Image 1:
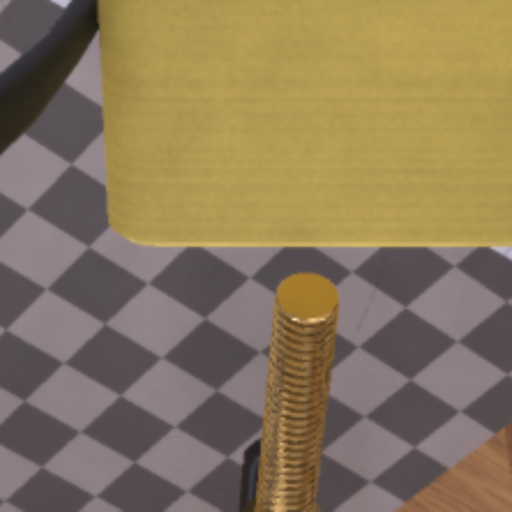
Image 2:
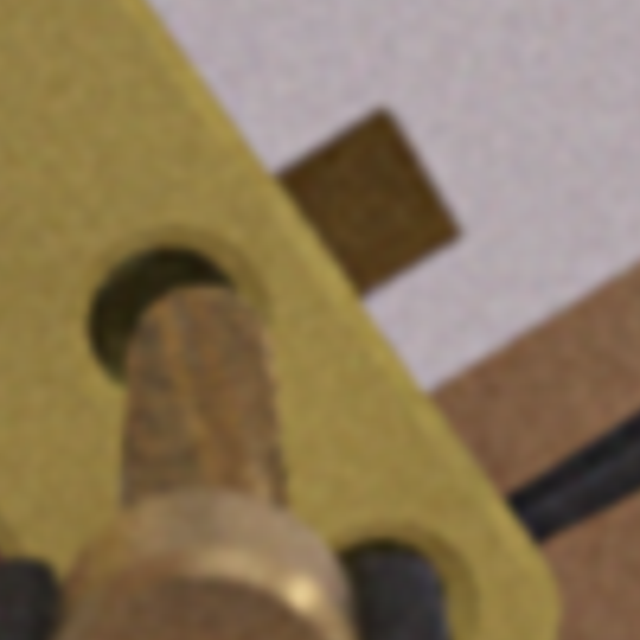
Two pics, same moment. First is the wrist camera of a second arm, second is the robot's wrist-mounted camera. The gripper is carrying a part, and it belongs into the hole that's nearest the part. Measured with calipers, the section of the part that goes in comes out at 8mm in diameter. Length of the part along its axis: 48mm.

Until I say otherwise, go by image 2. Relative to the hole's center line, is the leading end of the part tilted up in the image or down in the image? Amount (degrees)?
up, 1°
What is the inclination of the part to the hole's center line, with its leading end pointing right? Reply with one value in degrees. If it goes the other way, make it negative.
11
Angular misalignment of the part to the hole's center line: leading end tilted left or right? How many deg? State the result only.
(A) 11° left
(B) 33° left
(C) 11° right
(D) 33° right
C
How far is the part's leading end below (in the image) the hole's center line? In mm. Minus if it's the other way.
-1.5
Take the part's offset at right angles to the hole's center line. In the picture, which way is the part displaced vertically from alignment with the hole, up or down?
Up
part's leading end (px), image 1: (307, 295)
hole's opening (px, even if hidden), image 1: (320, 205)
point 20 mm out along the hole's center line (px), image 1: (321, 355)
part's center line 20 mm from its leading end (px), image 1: (294, 417)
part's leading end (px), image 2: (201, 355)
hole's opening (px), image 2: (170, 328)
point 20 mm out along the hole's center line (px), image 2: (244, 426)
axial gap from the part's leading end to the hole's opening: 11.5 mm
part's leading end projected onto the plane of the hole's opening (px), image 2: (161, 303)
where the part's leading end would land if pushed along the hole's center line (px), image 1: (306, 207)
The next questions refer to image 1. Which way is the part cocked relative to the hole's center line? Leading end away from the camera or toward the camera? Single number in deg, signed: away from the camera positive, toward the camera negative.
-10
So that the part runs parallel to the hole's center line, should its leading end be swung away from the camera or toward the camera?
away
